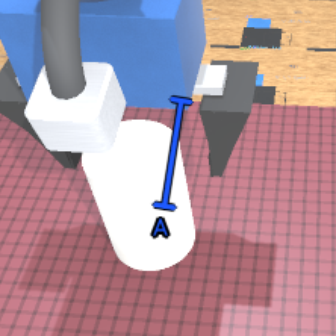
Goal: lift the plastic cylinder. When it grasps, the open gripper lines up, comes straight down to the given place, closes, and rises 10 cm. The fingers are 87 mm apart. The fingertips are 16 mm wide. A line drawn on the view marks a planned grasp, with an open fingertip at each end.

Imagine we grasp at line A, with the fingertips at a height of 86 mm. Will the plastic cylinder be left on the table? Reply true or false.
true
